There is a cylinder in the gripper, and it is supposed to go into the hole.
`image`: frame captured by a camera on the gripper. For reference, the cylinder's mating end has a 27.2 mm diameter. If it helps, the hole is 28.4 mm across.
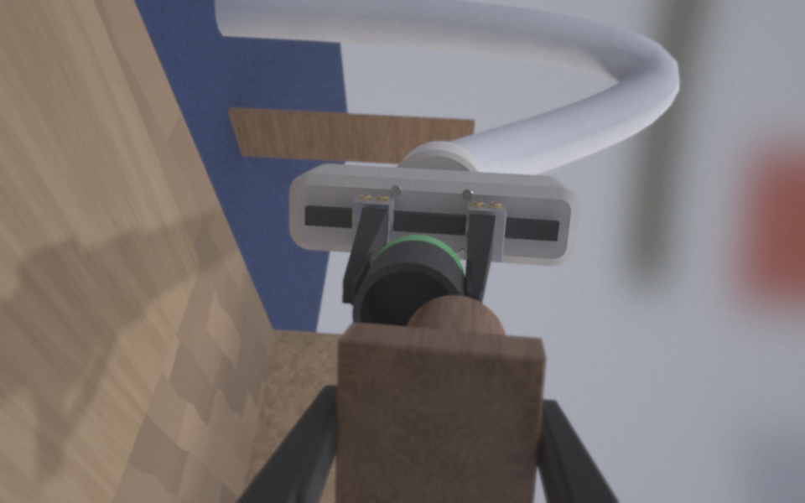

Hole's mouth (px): x=408, y=317
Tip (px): x=454, y=345
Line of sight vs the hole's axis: 21.9°

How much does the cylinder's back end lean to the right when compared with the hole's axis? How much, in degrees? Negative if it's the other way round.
-3.8

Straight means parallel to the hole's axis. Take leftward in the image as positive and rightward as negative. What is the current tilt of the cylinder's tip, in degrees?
-3.8°
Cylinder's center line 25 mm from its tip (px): x=447, y=382
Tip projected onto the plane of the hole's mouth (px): x=455, y=321

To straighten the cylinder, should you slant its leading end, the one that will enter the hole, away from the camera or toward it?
toward

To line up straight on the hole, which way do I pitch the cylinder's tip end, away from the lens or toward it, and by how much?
Toward the lens, 4.4°
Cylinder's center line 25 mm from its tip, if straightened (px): x=453, y=391
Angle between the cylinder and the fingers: 5.0°
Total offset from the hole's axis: 1.4 cm
